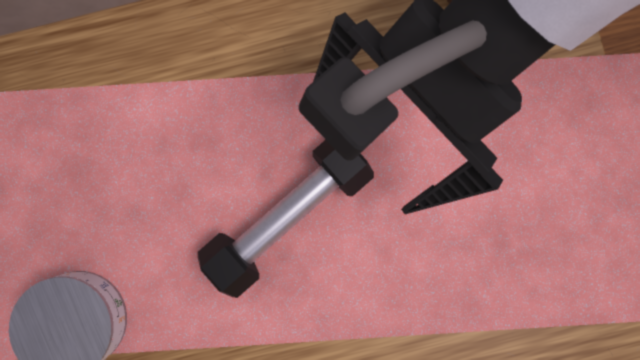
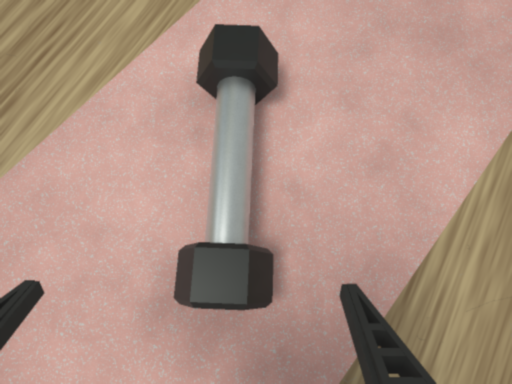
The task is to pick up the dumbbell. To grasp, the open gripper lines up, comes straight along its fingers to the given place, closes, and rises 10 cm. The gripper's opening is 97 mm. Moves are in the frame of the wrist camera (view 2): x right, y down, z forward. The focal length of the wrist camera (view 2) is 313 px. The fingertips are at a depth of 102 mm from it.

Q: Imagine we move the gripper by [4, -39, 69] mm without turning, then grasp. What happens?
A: It slips out of the fingers as they lift.

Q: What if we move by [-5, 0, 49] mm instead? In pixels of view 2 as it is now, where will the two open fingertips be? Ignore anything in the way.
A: [100, 255] and [302, 258]

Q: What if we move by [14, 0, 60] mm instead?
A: [149, 251] and [336, 253]

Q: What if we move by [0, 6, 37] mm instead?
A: [99, 275] and [318, 277]
